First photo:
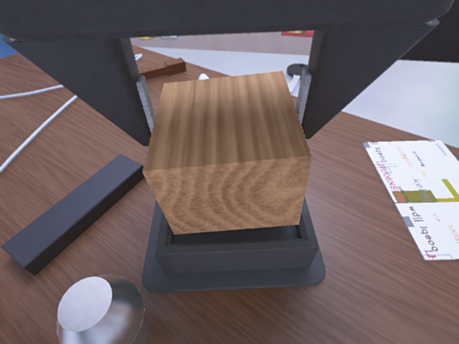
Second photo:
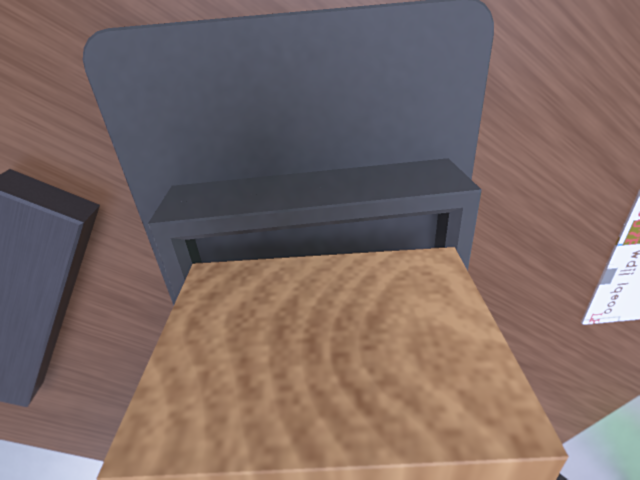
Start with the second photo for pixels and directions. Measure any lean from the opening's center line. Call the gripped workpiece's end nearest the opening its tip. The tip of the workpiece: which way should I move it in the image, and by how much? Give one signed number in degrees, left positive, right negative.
4°
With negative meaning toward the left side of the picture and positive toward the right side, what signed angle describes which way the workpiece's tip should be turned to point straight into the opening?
-4°
